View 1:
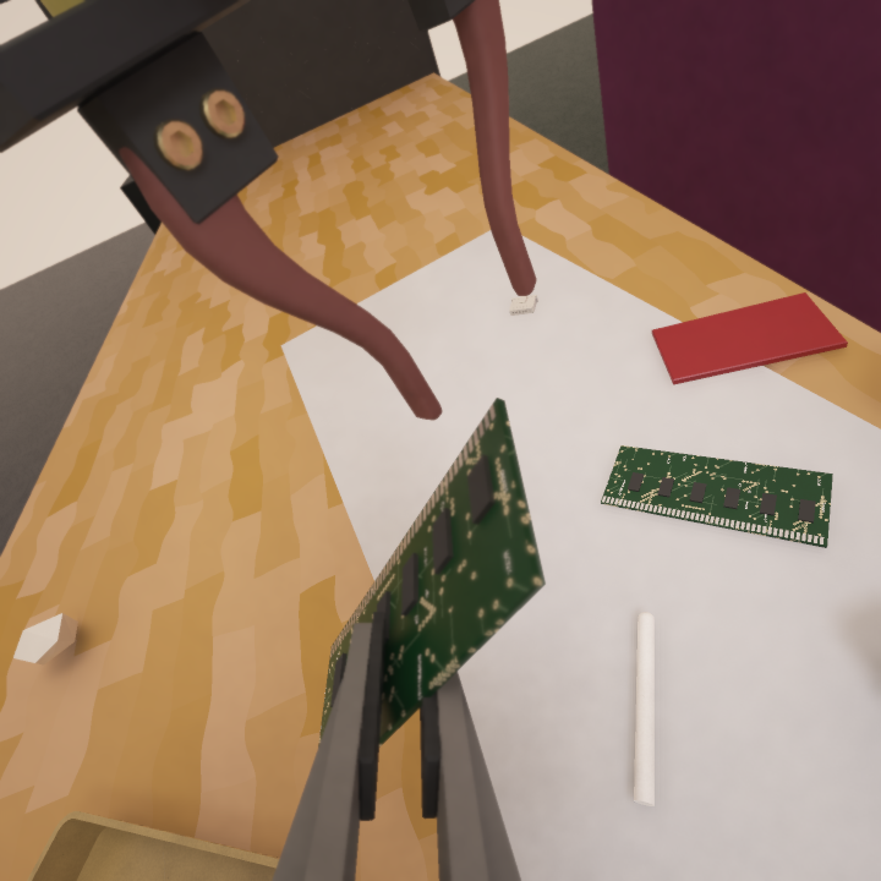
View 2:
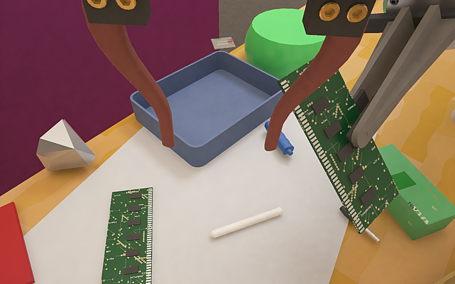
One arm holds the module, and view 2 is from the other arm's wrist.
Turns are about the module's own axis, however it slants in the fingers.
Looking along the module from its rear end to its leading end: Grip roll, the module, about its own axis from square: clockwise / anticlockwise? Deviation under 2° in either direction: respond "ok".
Clockwise
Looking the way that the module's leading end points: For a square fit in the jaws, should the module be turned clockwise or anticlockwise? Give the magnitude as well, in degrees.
Anticlockwise, 22.4°
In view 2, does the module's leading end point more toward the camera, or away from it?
Toward
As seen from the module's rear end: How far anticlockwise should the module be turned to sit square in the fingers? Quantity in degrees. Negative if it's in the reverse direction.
22.4
